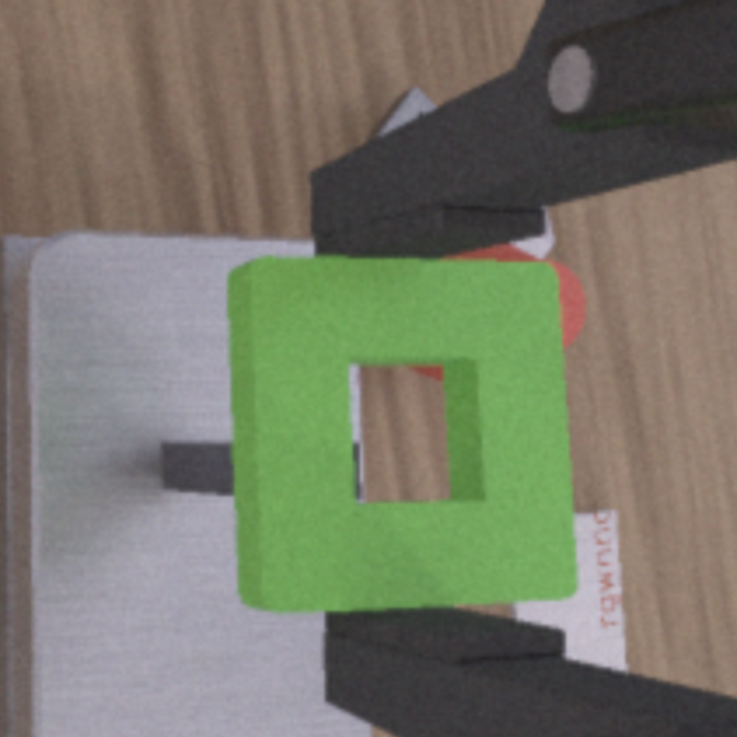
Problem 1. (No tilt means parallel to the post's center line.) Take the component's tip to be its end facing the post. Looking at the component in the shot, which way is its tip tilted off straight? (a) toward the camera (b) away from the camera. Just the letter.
b
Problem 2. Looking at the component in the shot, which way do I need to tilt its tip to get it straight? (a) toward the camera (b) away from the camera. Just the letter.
a
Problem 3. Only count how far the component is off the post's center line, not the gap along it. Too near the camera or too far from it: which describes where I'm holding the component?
Too near the camera.
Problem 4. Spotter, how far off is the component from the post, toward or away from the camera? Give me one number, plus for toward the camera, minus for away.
+3.7 mm
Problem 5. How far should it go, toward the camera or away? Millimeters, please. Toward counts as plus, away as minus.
-3.7 mm
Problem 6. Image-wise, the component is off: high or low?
High
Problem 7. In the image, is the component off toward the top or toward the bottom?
Top
